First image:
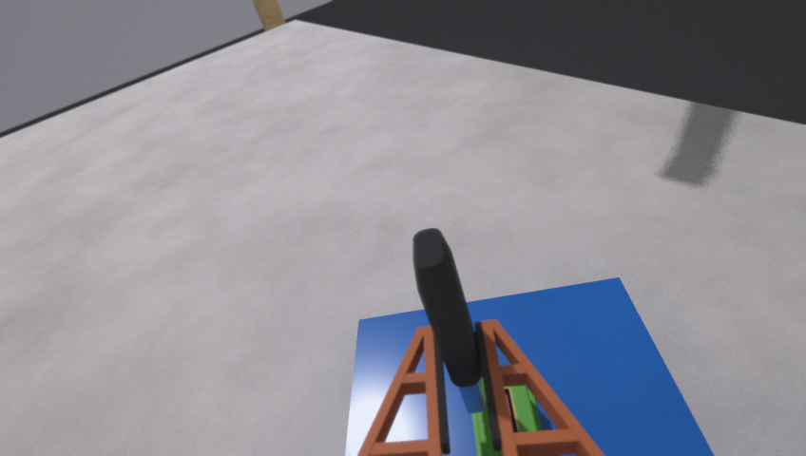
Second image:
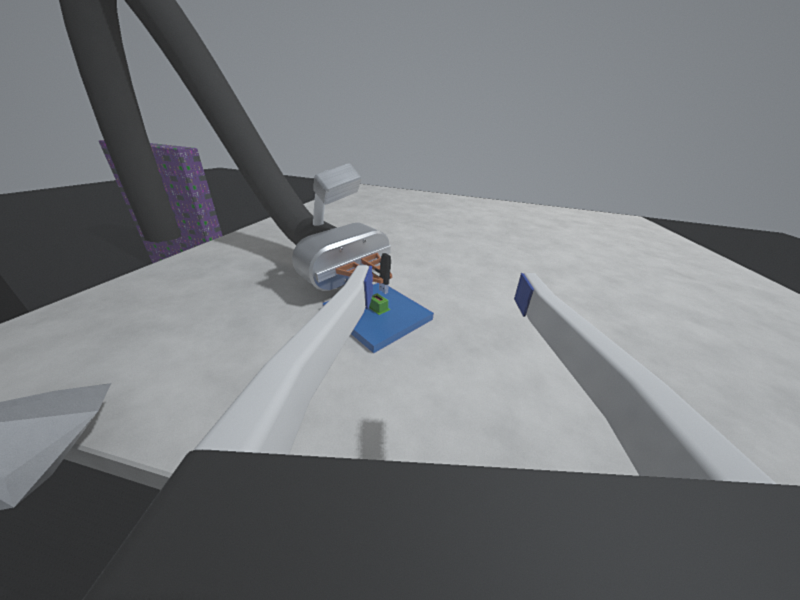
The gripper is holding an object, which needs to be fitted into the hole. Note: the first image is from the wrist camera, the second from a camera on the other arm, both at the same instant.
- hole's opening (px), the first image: (503, 411)
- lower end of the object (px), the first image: (474, 390)
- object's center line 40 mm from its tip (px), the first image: (436, 273)
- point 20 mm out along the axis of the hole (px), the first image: (494, 365)
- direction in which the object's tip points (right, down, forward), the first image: [0.28, 0.77, 0.57]
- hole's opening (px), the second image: (378, 298)
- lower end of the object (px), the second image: (383, 291)
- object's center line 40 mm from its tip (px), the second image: (385, 260)
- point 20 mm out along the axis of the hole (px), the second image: (378, 283)
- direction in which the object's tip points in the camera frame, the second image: [-0.12, 0.85, 0.51]
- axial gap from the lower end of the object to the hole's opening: 8.1 mm
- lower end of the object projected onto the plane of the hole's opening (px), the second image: (383, 297)
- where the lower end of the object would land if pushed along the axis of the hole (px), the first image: (478, 407)
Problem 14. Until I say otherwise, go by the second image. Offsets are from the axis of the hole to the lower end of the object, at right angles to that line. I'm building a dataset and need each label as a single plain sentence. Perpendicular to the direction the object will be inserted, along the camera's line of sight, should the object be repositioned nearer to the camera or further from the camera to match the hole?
It should be repositioned nearer to the camera.
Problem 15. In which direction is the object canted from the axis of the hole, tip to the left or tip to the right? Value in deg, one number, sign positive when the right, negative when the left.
-3
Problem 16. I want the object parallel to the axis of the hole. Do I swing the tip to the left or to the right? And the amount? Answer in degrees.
right, 3°
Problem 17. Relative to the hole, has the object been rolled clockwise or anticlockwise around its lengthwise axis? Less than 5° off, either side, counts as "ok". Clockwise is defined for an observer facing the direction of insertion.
ok
